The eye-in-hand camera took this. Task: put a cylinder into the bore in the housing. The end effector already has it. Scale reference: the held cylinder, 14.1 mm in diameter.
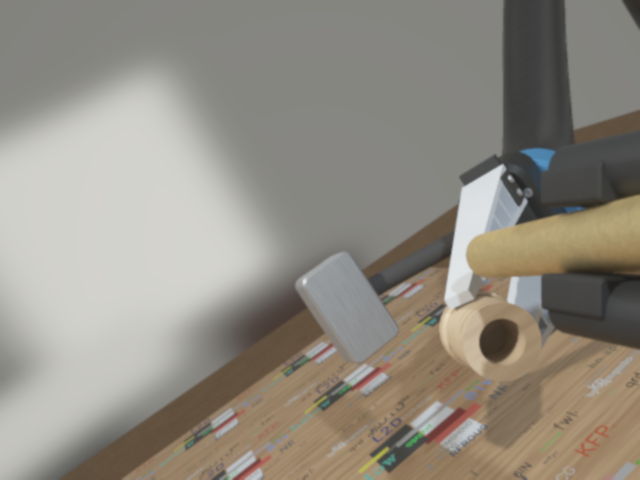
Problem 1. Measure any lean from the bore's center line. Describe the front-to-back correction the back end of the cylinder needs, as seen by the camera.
Leaning toward the camera
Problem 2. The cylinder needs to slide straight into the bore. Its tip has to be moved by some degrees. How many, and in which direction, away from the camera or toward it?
4.7 degrees, away from the camera.
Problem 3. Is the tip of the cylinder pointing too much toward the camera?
Yes
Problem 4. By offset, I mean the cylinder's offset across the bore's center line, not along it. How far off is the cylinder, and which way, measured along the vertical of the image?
24 mm toward the top
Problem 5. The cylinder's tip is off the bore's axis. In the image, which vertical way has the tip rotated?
Down
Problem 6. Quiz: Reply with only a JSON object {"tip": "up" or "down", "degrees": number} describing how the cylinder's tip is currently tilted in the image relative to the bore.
{"tip": "down", "degrees": 7.4}
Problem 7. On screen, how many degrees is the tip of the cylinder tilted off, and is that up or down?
7.4°, down
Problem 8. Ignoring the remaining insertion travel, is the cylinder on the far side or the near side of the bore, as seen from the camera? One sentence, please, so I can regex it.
It is on the near side.
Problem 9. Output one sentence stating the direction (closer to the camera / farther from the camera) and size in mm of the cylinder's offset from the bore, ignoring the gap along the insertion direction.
The cylinder is 14 mm closer to the camera.
